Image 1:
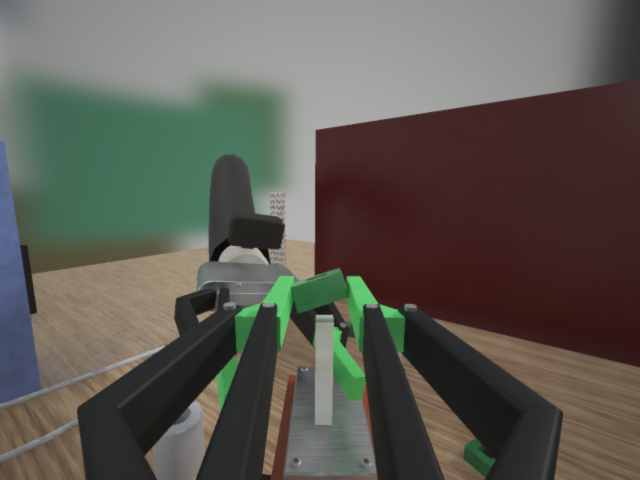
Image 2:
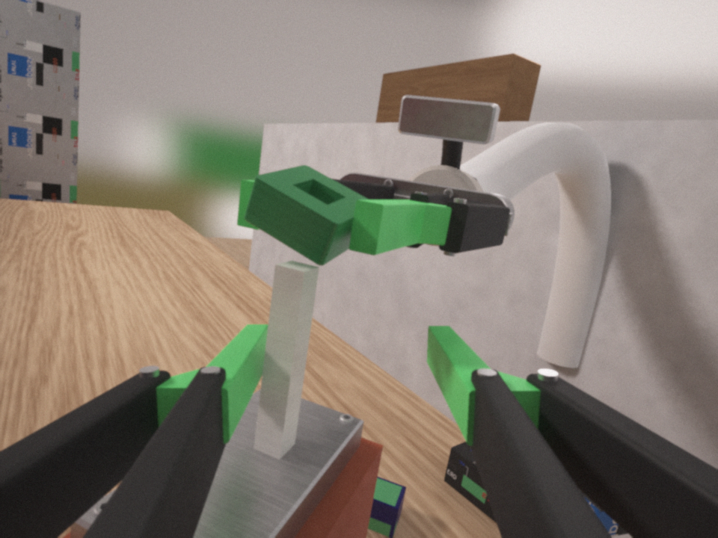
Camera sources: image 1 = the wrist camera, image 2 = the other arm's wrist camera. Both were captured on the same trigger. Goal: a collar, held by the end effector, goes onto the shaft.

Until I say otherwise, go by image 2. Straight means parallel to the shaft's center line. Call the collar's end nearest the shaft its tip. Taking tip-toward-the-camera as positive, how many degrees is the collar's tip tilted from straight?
-18 degrees
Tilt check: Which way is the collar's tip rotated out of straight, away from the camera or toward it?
The tip is rotated 18° away from the camera.
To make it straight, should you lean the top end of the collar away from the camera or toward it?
away
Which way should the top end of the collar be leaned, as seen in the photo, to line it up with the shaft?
Left
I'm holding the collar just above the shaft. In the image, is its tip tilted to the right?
No
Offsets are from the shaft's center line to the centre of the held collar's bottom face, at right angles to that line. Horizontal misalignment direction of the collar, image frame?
right
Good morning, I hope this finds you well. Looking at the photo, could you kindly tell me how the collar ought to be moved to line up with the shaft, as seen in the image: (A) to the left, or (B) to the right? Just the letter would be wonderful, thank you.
A
